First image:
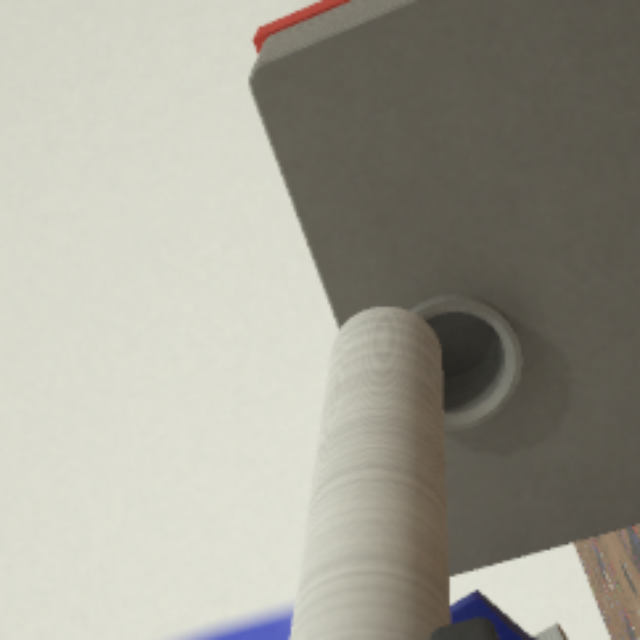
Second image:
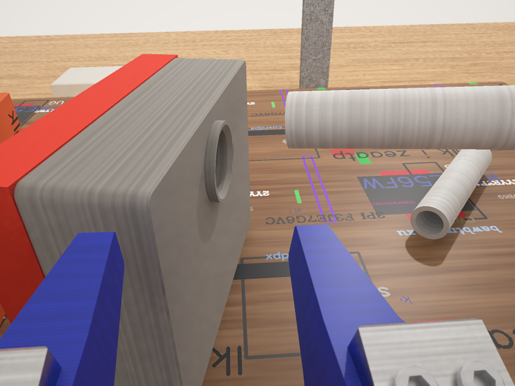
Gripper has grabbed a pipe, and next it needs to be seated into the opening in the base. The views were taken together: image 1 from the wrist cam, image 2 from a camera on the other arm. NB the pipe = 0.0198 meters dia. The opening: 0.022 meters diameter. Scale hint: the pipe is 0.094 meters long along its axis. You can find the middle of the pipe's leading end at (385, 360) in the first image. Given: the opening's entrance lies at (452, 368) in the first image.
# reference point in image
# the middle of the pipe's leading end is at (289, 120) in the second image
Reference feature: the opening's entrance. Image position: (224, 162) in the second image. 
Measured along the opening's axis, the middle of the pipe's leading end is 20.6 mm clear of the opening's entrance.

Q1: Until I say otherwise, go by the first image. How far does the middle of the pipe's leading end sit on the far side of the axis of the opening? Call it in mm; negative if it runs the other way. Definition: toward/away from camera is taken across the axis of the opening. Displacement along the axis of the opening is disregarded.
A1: -13.6

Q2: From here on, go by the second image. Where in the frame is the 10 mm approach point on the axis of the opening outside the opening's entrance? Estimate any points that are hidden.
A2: (253, 163)

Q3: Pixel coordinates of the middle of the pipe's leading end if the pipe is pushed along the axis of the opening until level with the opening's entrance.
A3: (232, 117)

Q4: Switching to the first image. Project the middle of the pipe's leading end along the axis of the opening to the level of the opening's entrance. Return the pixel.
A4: (382, 315)

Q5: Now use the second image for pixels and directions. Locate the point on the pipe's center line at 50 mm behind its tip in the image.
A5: (442, 118)

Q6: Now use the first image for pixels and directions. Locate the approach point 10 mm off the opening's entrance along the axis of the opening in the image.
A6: (457, 391)

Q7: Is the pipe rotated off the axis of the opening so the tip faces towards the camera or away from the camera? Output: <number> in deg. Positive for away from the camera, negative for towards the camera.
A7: -4

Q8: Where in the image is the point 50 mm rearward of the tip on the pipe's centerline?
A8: (376, 542)

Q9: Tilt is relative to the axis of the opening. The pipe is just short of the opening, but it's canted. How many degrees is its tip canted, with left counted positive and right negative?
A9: -4°

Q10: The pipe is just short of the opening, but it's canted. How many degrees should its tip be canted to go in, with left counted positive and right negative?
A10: +4°

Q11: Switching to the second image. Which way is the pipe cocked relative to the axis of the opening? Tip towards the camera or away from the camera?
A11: away
